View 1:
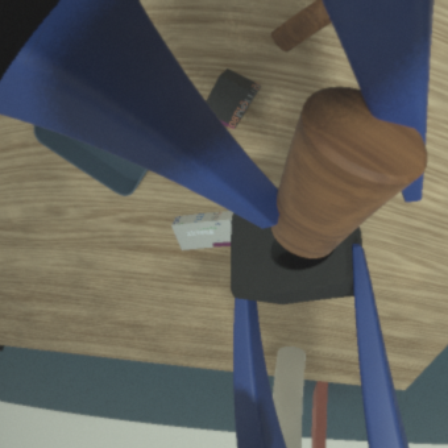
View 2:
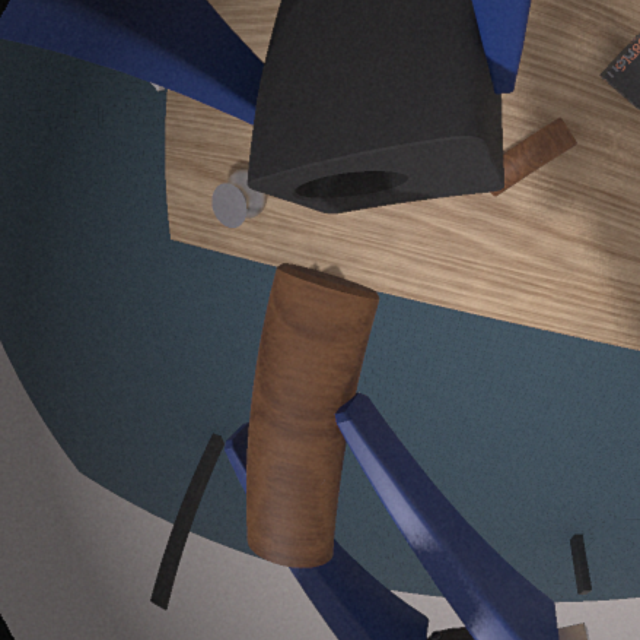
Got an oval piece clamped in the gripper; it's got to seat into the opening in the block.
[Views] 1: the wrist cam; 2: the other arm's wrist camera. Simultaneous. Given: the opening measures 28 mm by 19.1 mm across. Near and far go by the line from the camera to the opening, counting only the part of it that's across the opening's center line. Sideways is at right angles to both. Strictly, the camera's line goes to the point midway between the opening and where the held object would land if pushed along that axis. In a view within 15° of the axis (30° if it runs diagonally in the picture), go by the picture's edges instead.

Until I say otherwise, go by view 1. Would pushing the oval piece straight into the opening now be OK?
No. Tilt the oval piece's tail end 23 degrees to the left, pivoting on its tip. Turn it 30 degrees anticlockwise, as seen from its tail end. Move the oval piece 5.7 mm to the left. Then guide it straight in.
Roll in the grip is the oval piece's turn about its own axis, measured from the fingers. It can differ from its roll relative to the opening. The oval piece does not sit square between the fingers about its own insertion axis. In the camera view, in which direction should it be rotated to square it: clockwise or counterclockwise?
Counterclockwise
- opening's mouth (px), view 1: (302, 245)
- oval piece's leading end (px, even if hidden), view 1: (302, 233)
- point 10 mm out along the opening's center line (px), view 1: (295, 240)
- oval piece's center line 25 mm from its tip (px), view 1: (314, 212)
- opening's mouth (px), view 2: (349, 187)
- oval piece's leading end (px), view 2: (329, 277)
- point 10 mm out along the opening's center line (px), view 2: (350, 231)
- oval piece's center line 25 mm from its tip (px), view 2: (305, 383)
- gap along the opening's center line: 19.3 mm
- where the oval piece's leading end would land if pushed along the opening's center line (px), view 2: (328, 191)
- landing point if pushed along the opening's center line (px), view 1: (315, 244)
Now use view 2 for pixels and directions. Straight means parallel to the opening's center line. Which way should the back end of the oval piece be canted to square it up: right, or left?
It should be canted right.
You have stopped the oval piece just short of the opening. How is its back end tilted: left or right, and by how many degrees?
Left, 21°
